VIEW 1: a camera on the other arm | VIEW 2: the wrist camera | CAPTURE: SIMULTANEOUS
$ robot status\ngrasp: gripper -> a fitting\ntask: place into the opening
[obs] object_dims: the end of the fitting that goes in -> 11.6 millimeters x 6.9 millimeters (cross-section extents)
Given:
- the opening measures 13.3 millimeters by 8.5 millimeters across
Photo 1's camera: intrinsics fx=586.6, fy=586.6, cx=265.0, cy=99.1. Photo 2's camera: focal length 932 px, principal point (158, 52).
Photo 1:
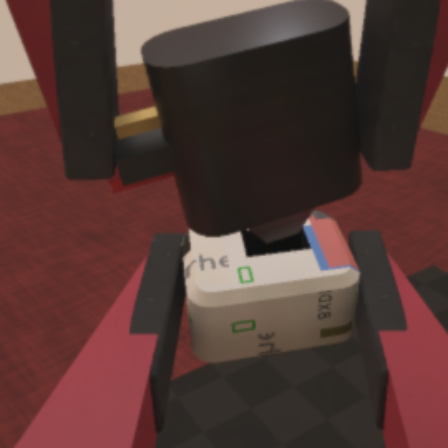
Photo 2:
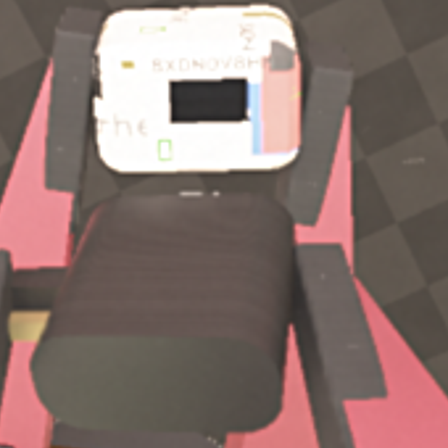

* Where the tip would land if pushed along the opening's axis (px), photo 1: (279, 281)
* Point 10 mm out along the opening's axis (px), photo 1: (275, 199)
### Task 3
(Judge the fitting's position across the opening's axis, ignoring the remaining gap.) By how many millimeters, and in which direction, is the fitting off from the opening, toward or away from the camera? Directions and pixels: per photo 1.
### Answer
12.1 mm toward the camera
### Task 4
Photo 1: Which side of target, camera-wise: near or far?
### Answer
Near.
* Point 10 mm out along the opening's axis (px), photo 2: (208, 130)
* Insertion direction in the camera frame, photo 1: [0.00, 0.90, 0.43]
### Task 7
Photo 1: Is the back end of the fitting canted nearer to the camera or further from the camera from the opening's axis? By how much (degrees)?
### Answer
3° nearer
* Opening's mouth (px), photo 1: (275, 239)
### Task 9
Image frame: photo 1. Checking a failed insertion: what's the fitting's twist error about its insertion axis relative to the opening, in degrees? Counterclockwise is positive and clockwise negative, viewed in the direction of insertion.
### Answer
6°
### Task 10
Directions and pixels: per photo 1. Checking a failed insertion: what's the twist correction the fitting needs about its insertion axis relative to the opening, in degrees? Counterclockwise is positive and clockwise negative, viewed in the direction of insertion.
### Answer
-6°
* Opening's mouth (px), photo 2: (208, 101)
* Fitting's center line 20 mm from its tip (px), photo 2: (179, 284)
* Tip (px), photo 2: (200, 203)
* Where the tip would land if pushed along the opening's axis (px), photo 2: (201, 164)
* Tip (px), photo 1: (280, 231)
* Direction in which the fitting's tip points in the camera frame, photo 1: [0.14, 0.87, 0.46]
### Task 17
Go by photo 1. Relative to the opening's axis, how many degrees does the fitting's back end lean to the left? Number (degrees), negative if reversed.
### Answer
8
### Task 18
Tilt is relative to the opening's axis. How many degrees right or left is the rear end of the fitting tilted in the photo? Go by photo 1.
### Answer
8° left.
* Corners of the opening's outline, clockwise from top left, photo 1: (239, 230), (301, 222), (311, 248), (246, 257)
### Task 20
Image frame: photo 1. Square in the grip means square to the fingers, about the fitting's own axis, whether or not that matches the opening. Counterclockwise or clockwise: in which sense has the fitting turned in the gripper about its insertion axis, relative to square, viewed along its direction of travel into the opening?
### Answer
Counterclockwise
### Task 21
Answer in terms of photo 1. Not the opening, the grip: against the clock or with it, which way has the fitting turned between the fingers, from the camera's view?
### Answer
against
